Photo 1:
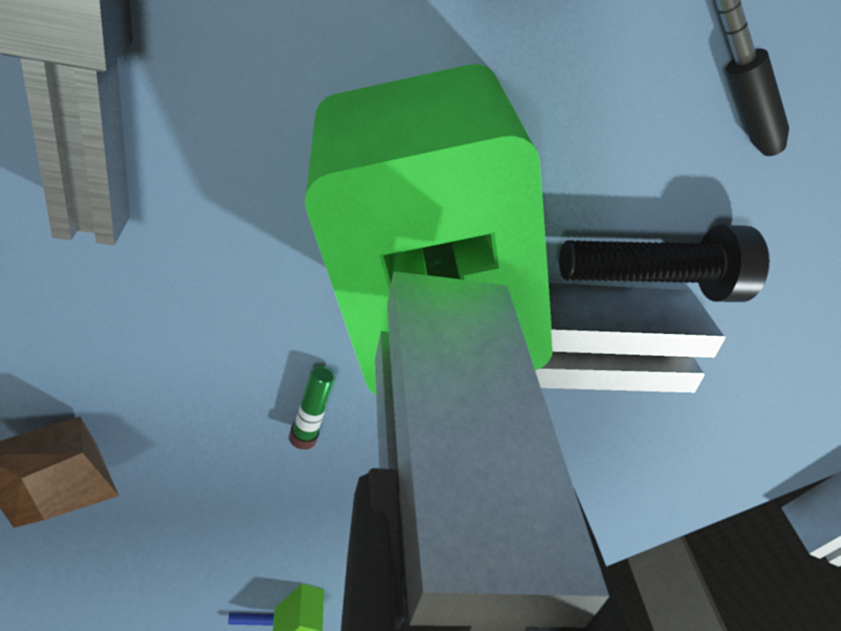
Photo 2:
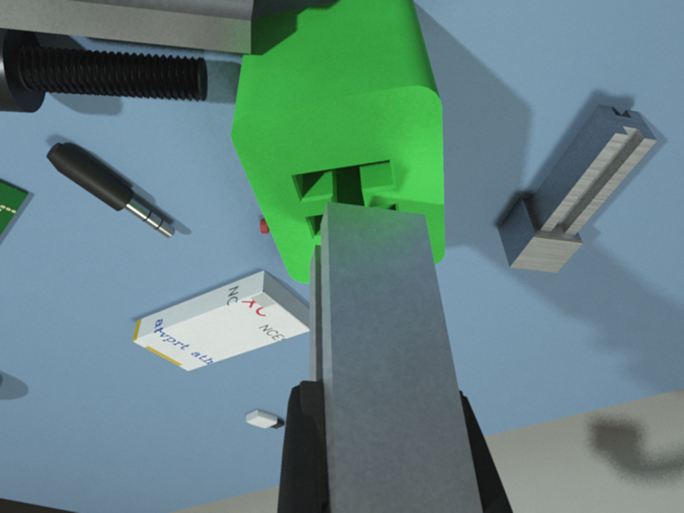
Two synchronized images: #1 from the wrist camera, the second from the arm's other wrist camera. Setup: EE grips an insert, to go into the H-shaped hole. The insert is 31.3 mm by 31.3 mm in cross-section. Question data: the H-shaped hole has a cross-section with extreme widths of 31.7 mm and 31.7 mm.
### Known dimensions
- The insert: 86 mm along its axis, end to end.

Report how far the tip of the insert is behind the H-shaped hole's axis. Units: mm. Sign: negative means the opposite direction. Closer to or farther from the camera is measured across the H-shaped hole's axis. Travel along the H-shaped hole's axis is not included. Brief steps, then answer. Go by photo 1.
Photo 1: tip at [438, 323], H-shaped hole at [445, 289]
Photo 2: tip at [364, 240], H-shaped hole at [349, 202]
Let g be the gap along the axis, d the offset away from photo 1's camera, and s the offset to the right in photo 1
s ≈ -3.9 mm
In photo 1 it looks 9.0 mm out along the axis: 0.61 g + 0.79 d + 0.01 s = 9.0
In photo 2 it looks 12.7 mm out along the axis: 0.71 g - 0.7 d + 0.06 s = 12.7
Solving: g = 16.7 mm, d = -1.5 mm
Answer: -1.5

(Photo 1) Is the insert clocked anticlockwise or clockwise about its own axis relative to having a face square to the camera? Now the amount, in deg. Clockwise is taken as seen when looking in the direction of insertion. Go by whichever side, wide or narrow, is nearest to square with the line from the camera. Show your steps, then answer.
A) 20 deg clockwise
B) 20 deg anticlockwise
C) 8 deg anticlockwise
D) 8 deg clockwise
Across its tip, its midline runs from [383, 317] to [491, 329]
Square to the camera, that would run from [383, 332] to [493, 314]
So it's rolled about 20° clockwise
Answer: A

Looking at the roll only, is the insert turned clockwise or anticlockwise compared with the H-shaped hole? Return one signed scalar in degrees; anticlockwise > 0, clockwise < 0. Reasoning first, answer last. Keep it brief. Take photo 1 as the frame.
Across its tip, its midline runs from [383, 317] to [491, 329]
Matched to the H-shaped hole, that would run from [384, 334] to [493, 312]
So it's rolled about 22° clockwise
Answer: -22

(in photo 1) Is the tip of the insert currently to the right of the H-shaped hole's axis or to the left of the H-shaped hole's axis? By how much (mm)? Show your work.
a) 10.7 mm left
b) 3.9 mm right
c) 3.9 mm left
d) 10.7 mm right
Tip at [438, 323], H-shaped hole at [445, 289]
Gap along the axis ≈ 16.8 mm
Pushed straight in, it lands at [432, 287]
Its miss has a component of 12.8 px to the left
Scale that way ≈ 3.31 px/mm
Offset = 12.8 / 3.31 = 3.9 mm
Answer: c

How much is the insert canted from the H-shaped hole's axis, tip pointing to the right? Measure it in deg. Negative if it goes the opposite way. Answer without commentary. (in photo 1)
0

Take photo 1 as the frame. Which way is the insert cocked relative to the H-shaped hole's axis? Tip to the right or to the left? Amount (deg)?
0 deg
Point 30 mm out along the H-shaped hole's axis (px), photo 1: [458, 356]
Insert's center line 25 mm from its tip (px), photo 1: [449, 387]
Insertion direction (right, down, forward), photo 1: [-0.08, -0.63, 0.78]
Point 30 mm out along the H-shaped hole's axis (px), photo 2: [354, 271]
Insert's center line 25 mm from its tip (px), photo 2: [369, 303]
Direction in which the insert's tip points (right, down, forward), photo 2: [-0.04, -0.78, 0.63]
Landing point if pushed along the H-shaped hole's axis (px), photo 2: [361, 204]
